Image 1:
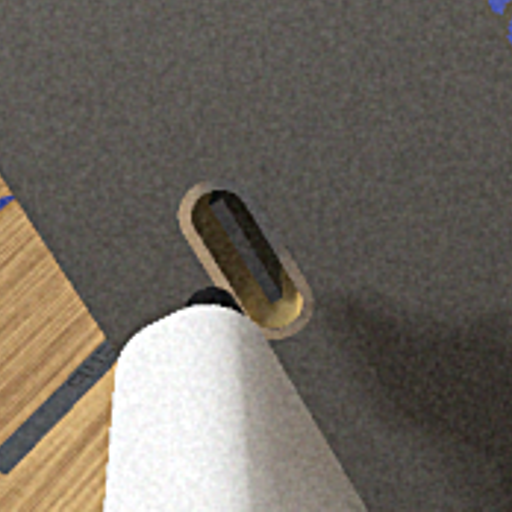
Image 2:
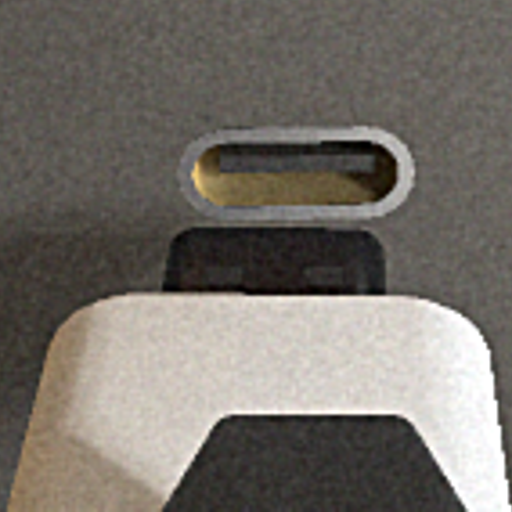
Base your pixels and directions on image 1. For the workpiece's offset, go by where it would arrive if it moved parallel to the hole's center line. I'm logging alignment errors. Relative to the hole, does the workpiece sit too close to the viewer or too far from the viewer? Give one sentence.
It sits too far from the viewer.

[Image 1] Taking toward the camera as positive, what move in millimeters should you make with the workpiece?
0.9 mm

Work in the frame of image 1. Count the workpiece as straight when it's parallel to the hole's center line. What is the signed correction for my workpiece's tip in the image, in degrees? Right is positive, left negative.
2°
